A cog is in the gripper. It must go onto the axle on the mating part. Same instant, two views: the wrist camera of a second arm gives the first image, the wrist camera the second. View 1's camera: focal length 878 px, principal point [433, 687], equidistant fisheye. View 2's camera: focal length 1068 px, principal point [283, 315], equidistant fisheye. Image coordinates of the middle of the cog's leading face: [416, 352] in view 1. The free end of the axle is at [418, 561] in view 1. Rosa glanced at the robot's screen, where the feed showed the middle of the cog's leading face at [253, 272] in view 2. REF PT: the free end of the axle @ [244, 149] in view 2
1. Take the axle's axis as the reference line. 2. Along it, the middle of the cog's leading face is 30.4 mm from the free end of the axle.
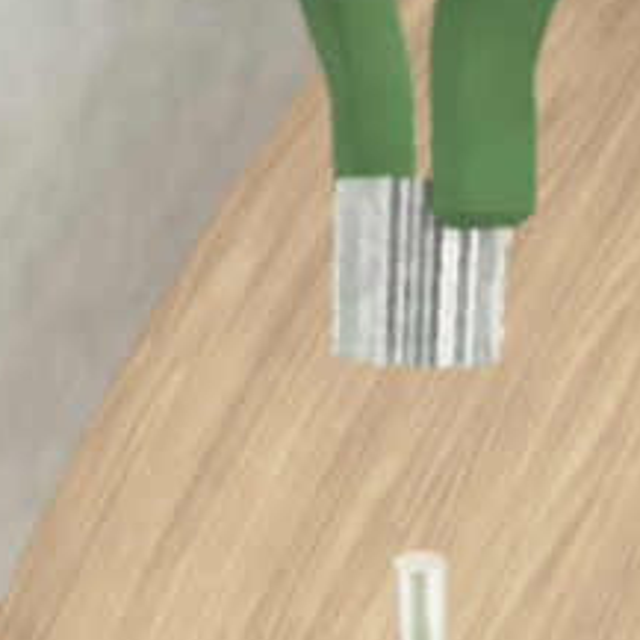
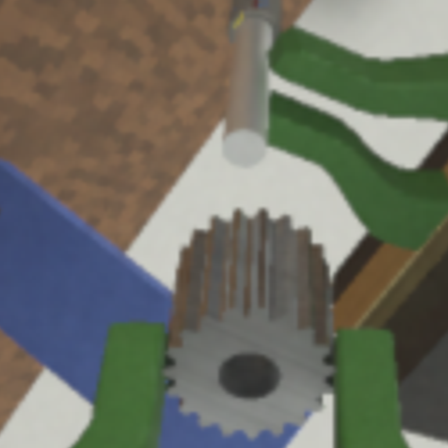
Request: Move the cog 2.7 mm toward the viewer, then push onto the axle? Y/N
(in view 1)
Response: No. That move goes the wrong way. Tilt the cog's rear end 3.6° to the left, pivoting on its leading end. Move the cog 2.7 mm away from the viewer. Then guide it straight on.
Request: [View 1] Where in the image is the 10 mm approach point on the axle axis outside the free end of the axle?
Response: [417, 495]
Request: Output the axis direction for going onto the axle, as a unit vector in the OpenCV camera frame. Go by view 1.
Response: [0.02, 0.85, 0.53]
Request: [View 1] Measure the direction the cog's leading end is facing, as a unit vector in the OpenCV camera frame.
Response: [-0.04, 0.86, 0.51]
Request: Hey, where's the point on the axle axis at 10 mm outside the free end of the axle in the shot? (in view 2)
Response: [241, 183]
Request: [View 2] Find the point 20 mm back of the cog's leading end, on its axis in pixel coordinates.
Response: [249, 365]
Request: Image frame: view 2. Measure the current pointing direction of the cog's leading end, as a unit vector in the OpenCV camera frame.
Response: [0.00, -0.62, 0.79]
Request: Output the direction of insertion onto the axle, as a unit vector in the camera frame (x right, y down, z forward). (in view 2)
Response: [0.02, -0.66, 0.75]
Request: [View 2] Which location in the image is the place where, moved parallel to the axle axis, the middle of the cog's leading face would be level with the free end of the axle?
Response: [260, 153]
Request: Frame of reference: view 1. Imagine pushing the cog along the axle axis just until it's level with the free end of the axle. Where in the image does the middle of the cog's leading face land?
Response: [422, 569]
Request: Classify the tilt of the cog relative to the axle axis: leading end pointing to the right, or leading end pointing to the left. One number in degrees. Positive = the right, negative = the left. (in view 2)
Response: -0.6
